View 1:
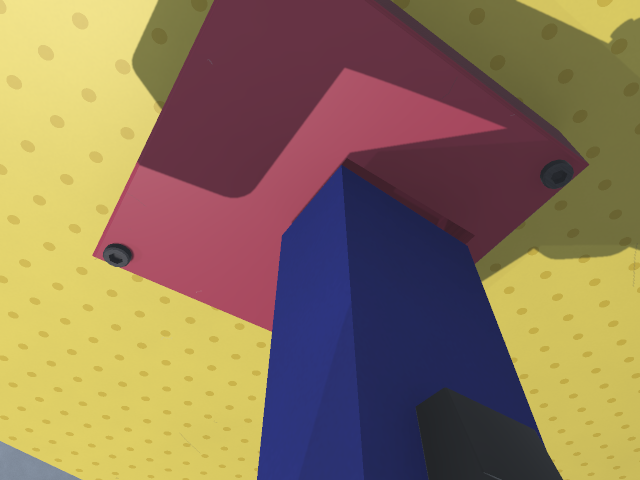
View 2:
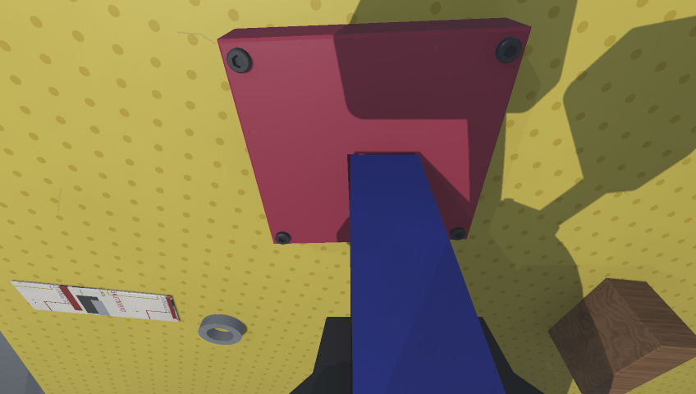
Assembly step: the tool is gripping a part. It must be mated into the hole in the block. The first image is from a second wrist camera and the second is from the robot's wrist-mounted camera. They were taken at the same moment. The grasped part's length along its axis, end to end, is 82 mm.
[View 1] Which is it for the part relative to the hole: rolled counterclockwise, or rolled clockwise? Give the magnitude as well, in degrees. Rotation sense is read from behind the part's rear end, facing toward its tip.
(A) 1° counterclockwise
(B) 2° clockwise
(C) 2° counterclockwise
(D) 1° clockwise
B
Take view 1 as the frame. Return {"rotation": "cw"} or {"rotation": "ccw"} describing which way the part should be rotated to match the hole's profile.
{"rotation": "ccw"}
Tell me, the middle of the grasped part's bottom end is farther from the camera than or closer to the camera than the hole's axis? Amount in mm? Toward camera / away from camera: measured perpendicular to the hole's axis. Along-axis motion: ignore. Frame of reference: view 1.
Closer, 1.9 mm
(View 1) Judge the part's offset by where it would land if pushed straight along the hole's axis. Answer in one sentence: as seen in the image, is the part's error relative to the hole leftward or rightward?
Its error is leftward.
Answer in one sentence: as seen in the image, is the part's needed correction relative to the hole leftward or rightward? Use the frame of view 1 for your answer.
Its needed correction is rightward.
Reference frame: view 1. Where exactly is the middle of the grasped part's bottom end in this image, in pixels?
(375, 240)
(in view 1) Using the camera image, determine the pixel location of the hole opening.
(382, 233)
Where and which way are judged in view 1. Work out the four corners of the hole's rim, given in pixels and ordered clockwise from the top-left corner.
(346, 157), (475, 235), (411, 294), (289, 231)
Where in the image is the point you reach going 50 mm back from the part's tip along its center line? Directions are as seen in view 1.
(404, 438)
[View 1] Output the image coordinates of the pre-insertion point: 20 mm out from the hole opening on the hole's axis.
(392, 289)
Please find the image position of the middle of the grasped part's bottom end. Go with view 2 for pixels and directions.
(380, 198)
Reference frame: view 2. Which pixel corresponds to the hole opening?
(379, 196)
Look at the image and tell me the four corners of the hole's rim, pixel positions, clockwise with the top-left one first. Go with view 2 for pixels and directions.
(347, 154), (415, 152), (405, 230), (350, 231)
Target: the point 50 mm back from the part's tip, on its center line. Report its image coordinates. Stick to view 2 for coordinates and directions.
(397, 321)
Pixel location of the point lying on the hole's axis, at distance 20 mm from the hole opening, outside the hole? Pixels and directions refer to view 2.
(384, 231)
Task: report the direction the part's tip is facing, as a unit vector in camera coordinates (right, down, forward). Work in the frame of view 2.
[0.00, -0.62, 0.78]
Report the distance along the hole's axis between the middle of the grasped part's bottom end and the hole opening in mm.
4.8 mm
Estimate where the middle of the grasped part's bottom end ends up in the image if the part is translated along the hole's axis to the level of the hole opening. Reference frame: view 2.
(379, 190)
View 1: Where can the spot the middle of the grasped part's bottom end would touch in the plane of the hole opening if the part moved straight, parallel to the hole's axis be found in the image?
(373, 228)
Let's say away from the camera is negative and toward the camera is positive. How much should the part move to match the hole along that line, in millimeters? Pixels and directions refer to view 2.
-2.7 mm
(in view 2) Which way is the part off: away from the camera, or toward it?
toward
